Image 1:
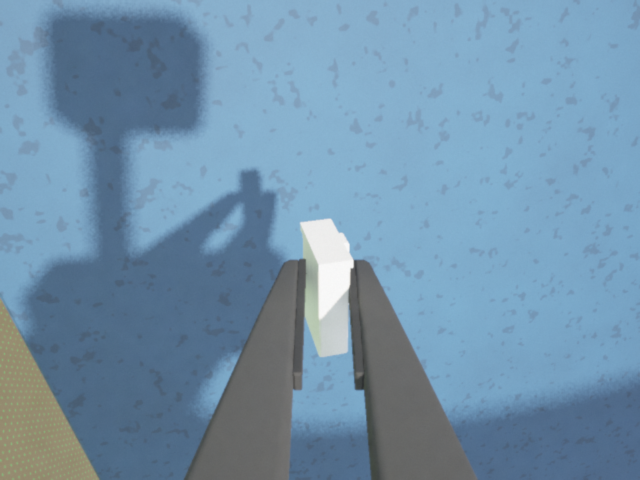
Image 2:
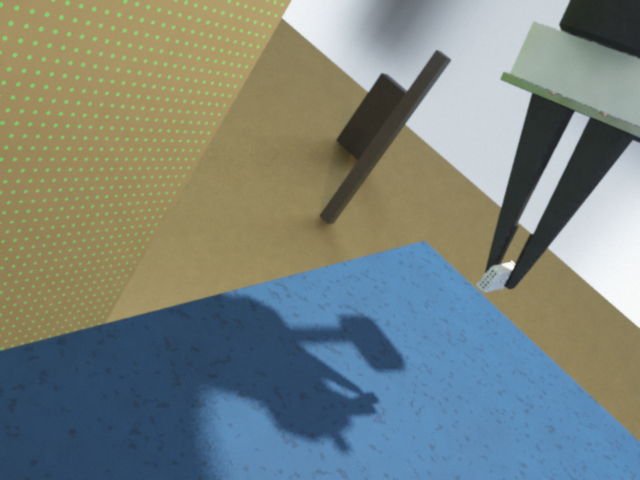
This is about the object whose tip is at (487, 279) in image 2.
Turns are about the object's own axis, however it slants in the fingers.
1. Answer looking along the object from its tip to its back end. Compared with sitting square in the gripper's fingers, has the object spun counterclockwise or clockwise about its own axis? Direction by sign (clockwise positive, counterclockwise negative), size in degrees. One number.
14.1
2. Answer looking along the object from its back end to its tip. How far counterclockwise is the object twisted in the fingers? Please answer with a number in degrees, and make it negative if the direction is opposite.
14.1
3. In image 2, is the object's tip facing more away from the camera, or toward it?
Toward
